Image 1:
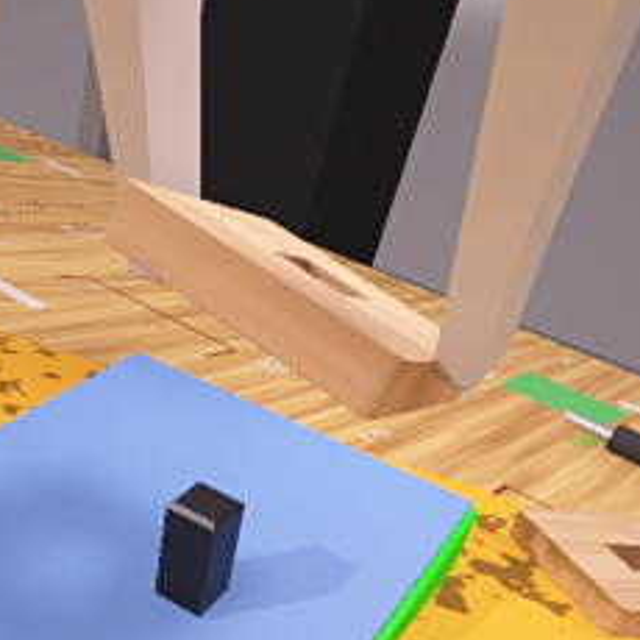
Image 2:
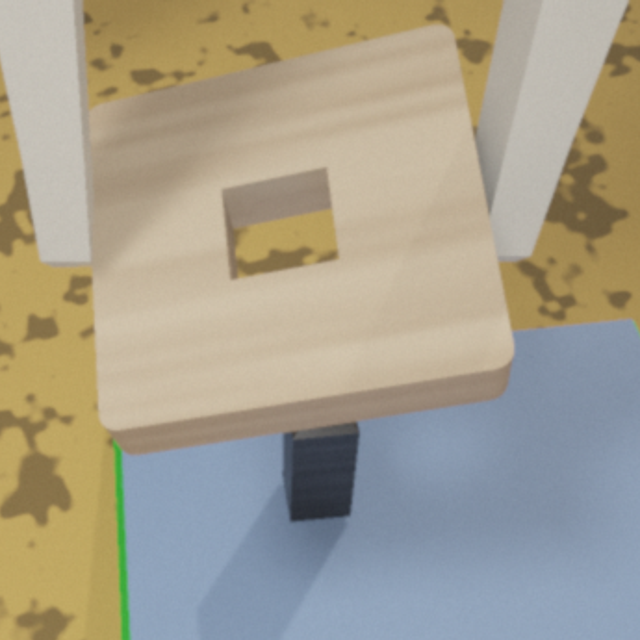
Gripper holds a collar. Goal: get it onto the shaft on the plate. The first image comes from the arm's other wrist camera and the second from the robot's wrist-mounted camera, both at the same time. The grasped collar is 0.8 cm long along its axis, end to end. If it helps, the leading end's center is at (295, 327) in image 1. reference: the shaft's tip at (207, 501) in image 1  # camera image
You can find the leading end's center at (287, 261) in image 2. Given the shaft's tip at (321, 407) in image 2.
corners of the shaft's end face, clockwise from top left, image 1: (173, 501), (200, 481), (239, 500), (214, 522)
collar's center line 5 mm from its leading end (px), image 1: (313, 294)
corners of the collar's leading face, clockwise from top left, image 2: (103, 149), (449, 71), (511, 398), (120, 459)
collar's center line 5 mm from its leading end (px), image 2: (281, 237)
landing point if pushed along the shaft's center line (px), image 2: (283, 440)
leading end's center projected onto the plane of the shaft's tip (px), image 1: (256, 502)
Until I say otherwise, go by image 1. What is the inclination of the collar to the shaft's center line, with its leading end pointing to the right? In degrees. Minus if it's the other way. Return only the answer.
-18
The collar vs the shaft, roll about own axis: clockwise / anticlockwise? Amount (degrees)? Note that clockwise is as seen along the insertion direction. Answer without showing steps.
3° clockwise
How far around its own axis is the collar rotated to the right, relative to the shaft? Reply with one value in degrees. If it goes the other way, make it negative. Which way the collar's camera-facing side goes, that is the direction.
-3
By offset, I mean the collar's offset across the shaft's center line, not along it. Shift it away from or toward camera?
Toward
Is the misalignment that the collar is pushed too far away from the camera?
Yes
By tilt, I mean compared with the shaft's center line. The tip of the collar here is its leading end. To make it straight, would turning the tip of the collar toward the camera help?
No
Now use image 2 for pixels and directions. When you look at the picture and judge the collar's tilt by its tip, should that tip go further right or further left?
The tip should go further left.
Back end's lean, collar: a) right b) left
b
